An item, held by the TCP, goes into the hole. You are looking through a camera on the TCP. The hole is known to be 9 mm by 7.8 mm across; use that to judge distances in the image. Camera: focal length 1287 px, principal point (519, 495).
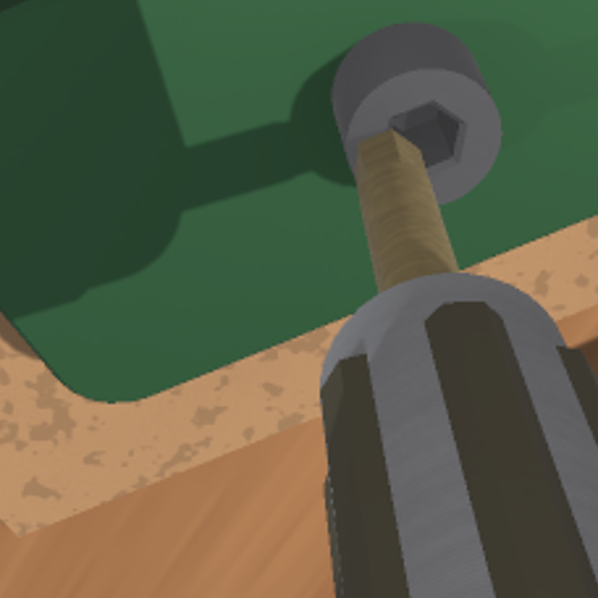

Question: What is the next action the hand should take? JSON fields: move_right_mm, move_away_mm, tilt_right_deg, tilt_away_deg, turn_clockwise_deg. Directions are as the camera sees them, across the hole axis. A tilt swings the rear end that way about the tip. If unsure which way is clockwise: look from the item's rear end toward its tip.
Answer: {"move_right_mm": 4.9, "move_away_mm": -0.3, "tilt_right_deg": 1, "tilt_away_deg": 11, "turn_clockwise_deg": 0}
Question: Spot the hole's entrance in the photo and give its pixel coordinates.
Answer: (424, 141)
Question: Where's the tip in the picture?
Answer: (386, 161)
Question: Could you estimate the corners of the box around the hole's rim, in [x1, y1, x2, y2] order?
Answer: [389, 108, 460, 173]
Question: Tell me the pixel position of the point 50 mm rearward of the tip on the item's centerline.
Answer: (447, 389)
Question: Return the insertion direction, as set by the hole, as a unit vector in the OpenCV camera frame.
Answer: [-0.25, -0.72, 0.65]
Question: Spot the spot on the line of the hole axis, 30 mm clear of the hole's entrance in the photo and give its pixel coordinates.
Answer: (484, 304)
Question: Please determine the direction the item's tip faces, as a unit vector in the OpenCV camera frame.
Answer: [-0.18, -0.59, 0.79]
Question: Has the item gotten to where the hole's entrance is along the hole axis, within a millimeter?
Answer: yes
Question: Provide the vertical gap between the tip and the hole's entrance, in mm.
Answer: 0.7 mm
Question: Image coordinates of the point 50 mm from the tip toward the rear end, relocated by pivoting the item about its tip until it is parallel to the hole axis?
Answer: (486, 468)
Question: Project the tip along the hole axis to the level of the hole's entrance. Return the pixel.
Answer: (385, 157)
